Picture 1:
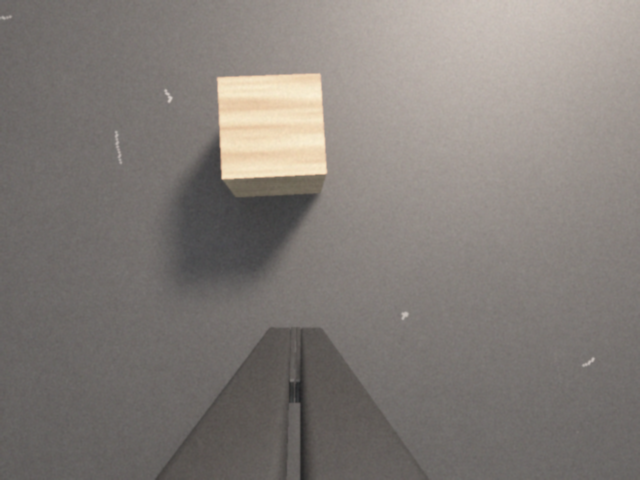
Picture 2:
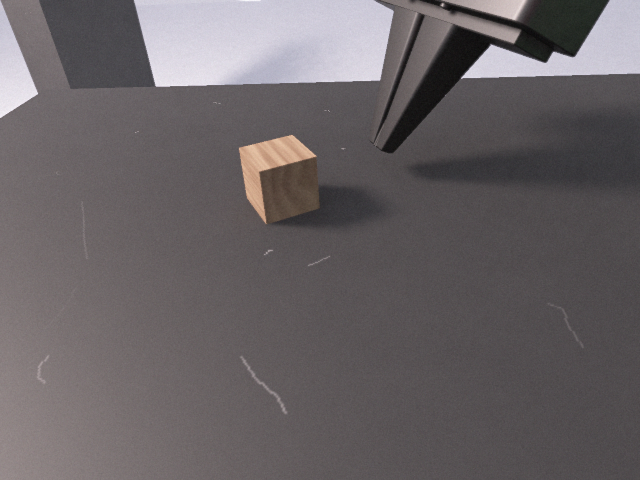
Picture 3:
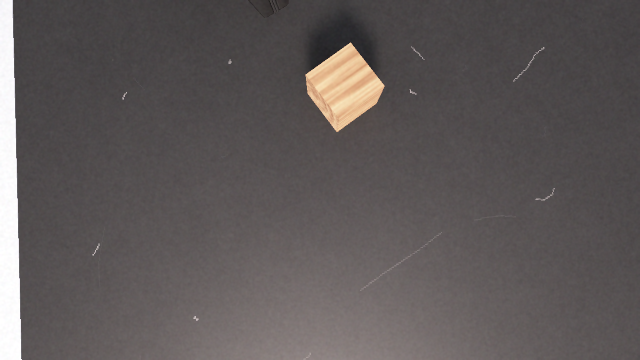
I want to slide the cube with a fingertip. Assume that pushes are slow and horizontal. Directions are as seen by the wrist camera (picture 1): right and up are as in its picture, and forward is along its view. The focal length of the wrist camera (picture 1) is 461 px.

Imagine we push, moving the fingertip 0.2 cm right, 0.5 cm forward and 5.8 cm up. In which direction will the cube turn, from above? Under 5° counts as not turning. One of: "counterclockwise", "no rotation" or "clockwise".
counterclockwise

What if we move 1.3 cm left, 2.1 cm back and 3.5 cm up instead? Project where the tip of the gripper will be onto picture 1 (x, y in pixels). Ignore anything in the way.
[240, 214]
